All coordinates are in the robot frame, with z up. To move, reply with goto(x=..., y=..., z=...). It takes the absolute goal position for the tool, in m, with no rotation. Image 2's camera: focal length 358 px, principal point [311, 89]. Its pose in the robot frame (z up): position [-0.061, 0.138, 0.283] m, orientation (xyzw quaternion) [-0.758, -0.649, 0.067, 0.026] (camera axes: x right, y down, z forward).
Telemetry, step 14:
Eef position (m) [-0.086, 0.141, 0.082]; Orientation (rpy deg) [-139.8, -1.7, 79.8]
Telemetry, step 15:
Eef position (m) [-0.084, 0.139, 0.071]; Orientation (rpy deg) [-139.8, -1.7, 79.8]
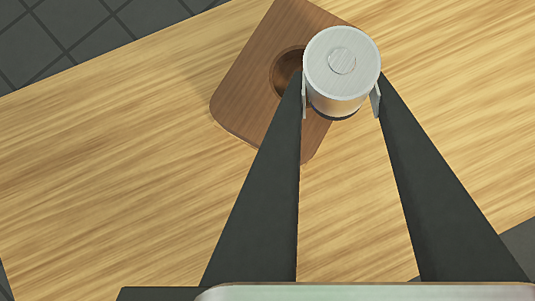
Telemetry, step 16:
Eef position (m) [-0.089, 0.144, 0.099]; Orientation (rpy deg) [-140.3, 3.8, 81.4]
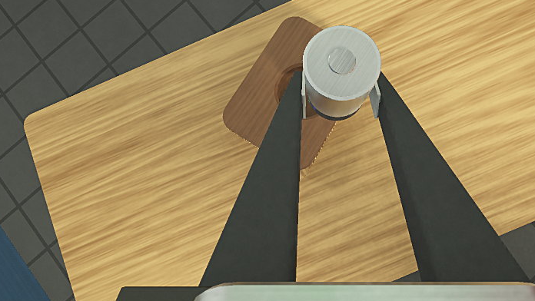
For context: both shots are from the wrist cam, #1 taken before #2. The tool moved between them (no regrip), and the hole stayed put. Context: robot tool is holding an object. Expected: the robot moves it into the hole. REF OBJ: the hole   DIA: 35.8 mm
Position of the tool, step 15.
[-0.084, 0.139, 0.071]
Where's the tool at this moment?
[-0.089, 0.144, 0.099]
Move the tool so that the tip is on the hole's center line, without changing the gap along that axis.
goto(x=-0.100, y=0.126, z=0.099)
